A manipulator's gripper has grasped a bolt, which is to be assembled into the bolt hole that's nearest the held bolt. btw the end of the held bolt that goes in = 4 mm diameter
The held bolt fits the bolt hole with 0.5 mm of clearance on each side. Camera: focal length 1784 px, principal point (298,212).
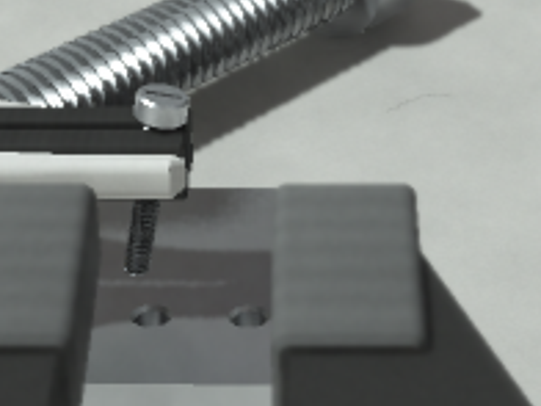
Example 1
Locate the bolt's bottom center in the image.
(136,269)
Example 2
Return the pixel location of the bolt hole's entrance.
(151,315)
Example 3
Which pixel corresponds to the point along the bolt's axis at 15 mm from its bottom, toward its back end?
(149,181)
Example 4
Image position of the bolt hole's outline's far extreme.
(150,307)
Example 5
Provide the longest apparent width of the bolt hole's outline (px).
34
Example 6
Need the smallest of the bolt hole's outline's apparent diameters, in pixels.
18
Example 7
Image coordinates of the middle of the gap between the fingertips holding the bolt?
(188,152)
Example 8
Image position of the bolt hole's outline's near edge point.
(151,324)
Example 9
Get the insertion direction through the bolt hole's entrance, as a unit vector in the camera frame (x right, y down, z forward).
[0.01, 0.88, 0.48]
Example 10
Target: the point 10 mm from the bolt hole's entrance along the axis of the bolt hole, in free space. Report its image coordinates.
(148,257)
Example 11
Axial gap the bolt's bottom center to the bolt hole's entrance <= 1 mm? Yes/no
no
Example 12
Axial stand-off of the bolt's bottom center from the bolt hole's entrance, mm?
5.9 mm
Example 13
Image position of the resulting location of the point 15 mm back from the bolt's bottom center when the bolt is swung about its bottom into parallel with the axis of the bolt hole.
(130,179)
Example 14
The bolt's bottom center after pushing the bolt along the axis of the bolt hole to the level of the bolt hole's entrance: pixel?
(138,302)
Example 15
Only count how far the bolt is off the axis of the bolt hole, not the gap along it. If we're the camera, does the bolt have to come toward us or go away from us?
toward us
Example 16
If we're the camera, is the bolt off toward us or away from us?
away from us
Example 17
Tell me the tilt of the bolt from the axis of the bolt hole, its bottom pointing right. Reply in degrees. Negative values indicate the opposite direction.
-10
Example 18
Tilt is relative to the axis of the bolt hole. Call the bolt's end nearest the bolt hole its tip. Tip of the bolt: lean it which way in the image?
Right
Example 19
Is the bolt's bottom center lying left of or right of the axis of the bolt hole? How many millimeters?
1.8 mm left
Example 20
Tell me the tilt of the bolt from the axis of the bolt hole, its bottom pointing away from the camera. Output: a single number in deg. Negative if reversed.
1
